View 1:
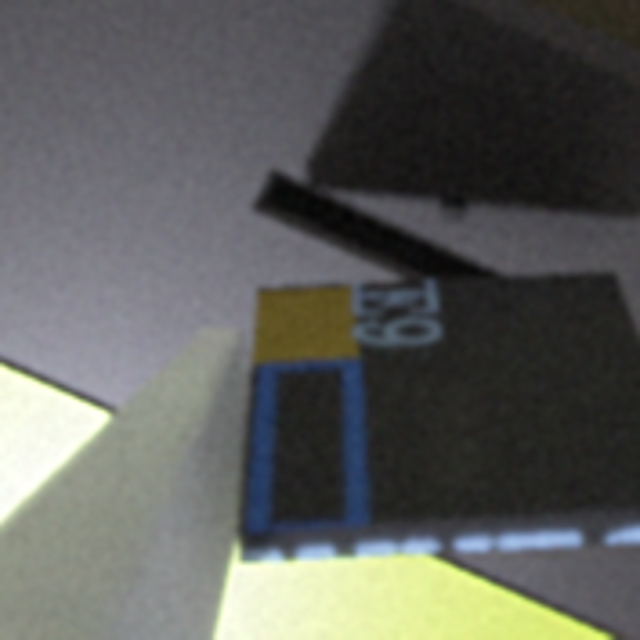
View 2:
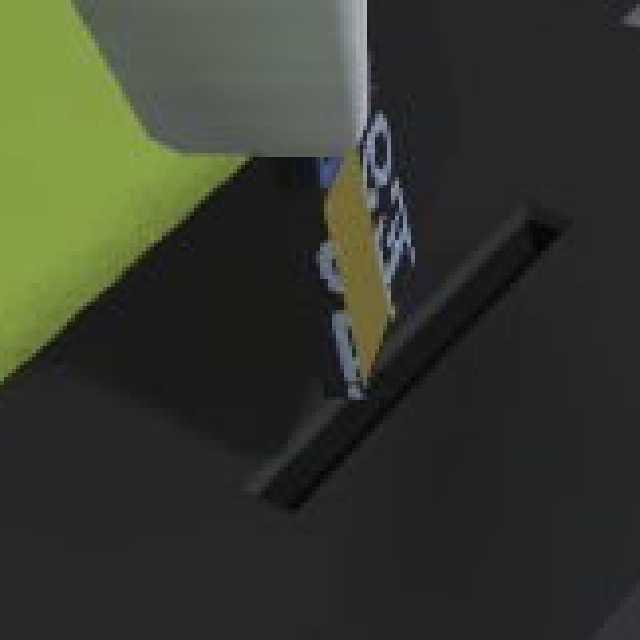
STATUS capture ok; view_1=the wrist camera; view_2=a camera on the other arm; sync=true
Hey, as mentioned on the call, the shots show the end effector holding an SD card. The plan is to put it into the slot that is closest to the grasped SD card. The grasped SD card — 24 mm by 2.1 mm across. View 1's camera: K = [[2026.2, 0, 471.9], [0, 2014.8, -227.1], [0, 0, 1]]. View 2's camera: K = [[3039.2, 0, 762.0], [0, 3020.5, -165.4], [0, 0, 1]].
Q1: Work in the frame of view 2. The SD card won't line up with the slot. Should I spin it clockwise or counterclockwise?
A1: Spin it 26.4° clockwise.

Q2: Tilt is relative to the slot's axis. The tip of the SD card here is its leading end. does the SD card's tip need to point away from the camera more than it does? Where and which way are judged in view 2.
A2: yes

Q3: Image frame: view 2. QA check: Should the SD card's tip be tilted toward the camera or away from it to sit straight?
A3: The tip should be tilted 7.1° away from the camera.

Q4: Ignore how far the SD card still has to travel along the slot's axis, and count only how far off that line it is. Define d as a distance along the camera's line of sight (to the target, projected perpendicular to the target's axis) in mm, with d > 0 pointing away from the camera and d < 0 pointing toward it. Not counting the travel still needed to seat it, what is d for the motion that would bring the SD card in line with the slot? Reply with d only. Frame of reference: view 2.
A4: -1.2
